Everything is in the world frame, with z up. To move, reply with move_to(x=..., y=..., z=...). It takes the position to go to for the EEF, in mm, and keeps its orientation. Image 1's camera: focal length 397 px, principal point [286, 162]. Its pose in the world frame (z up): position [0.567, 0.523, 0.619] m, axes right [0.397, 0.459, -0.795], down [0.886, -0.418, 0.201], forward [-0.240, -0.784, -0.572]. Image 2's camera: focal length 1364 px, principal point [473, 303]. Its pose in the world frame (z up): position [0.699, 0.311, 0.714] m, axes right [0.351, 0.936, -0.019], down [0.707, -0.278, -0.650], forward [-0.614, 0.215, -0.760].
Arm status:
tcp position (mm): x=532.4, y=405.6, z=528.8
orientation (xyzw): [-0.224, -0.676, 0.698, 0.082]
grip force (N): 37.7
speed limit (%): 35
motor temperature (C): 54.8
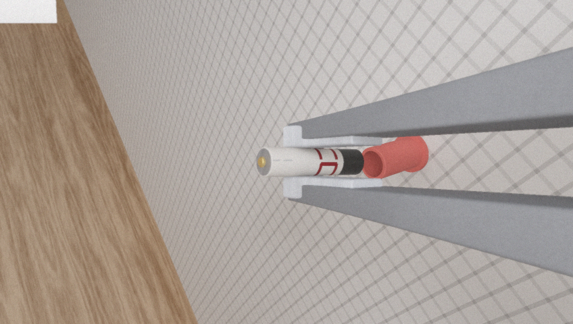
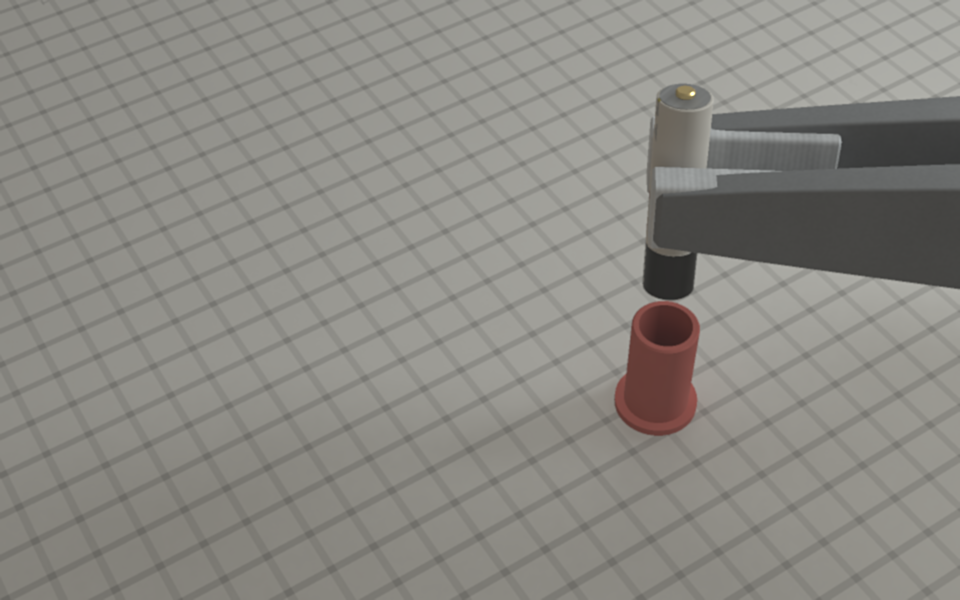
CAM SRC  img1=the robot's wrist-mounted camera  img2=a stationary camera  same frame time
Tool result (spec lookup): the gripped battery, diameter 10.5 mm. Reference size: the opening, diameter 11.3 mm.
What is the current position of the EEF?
x=532.4, y=405.6, z=528.8
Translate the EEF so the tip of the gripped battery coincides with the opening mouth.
move_to(x=535.1, y=404.8, z=519.6)
